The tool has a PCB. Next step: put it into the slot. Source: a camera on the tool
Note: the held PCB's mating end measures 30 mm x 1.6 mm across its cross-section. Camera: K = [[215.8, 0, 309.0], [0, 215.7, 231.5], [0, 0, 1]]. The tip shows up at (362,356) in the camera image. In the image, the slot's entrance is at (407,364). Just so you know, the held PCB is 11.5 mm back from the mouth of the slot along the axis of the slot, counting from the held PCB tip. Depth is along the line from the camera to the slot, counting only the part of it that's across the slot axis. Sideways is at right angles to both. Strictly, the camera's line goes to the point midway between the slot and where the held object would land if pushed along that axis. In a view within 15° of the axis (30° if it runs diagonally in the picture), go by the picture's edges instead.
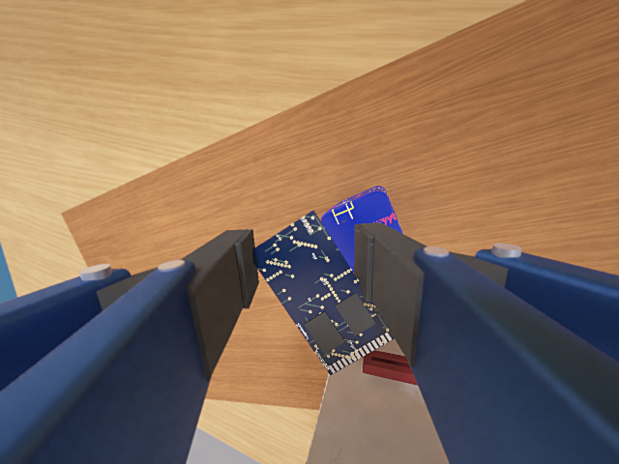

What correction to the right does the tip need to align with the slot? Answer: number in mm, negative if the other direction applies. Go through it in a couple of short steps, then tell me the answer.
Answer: Tip at (362,356), slot at (407,364)
Gap along the axis ≈ 11.5 mm
Pushed straight in, it lands at (361,379)
Its miss has a component of 46.0 px to the left
Scale that way ≈ 2.57 px/mm
Offset = 46.0 / 2.57 = 17.9 mm
So: 17.9
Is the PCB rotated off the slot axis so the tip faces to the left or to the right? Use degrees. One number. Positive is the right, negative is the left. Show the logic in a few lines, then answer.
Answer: Tip at (362,356)
50 mm back along its center line: (294,252)
If it were straight, that would be at (365,236)
The difference has a component of 69.2 px to the left
At about 2.67 px/mm, that's 69.2 / 2.67 = 25.9 mm
Its rear end leans asin(25.9 / 50) = 31° that way, so its tip points to the right
So: 31
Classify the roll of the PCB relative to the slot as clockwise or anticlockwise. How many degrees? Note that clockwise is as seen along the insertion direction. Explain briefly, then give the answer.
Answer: Across its tip, its midline runs from (330,374) to (394,337)
Matched to the slot, that would run from (331,364) to (397,346)
So it's rolled about 20° anticlockwise
So: 20° anticlockwise
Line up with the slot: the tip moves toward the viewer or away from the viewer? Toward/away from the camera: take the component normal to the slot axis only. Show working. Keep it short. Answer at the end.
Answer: Tip at (362,356), slot at (407,364)
Gap along the axis ≈ 11.5 mm
Pushed straight in, it lands at (361,379)
Its miss has a component of 26.5 px toward the viewer
Scale that way ≈ 1.96 px/mm
Offset = 26.5 / 1.96 = 13.5 mm
So: Away
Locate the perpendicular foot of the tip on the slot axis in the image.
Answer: (409,342)
